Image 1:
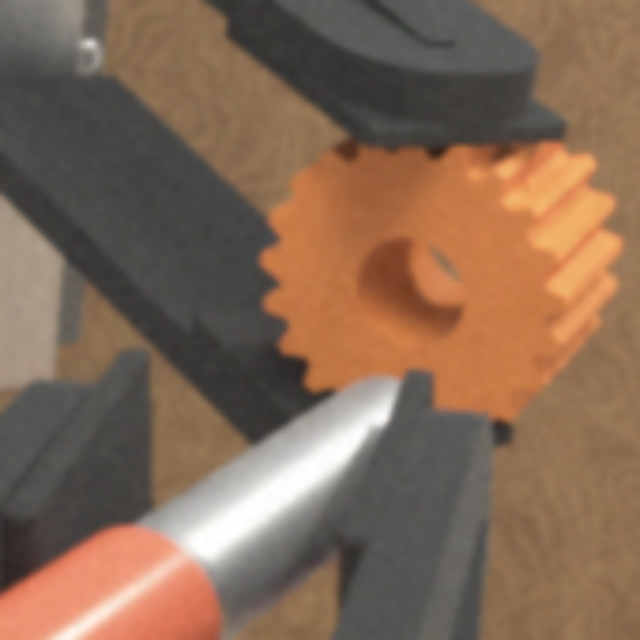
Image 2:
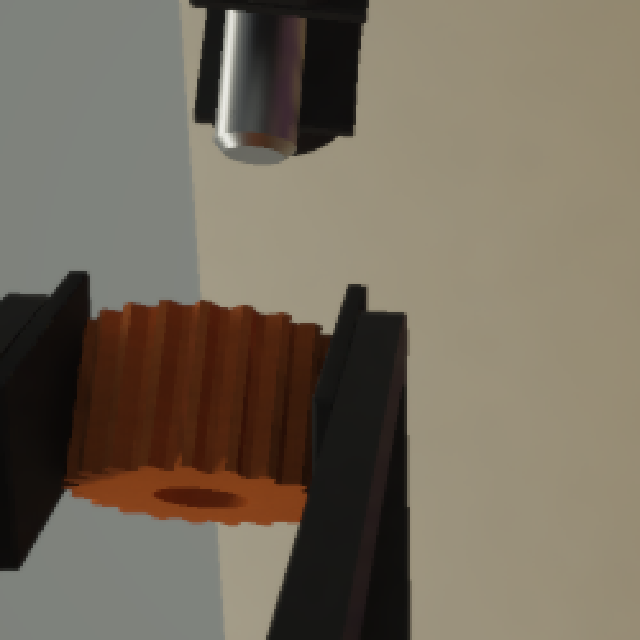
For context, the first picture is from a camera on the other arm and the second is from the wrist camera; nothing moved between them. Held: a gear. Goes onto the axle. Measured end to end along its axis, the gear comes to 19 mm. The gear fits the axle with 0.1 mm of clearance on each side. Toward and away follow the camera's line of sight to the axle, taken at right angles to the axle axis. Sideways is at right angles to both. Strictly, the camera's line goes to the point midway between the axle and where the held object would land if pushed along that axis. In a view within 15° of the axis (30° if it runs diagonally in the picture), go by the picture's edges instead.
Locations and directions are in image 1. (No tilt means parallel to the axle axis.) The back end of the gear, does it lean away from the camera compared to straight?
Yes
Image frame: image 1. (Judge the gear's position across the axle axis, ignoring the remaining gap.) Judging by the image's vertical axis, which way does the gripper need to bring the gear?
Down
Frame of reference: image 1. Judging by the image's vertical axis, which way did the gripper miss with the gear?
Up
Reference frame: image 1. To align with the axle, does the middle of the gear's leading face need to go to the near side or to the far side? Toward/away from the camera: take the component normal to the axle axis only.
Near side
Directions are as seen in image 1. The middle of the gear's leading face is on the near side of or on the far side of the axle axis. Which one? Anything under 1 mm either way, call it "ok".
Far side
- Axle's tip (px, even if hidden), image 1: [397, 431]
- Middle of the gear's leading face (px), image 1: [410, 292]
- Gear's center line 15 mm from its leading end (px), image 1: [462, 248]
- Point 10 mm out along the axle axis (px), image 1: [449, 394]
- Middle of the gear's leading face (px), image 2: [218, 343]
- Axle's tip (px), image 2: [254, 155]
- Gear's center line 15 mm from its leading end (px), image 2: [205, 464]
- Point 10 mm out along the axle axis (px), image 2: [248, 228]
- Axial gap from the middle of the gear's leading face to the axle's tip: 28.1 mm
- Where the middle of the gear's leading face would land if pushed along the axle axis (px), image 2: [238, 122]
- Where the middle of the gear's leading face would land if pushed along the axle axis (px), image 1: [261, 382]
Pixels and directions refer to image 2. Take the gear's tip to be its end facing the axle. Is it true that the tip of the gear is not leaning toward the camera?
Yes
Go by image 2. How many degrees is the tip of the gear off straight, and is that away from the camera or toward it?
7°, away from the camera
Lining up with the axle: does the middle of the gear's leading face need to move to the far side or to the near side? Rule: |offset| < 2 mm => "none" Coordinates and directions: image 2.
Far side
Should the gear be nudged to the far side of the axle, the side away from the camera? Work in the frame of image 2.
Yes
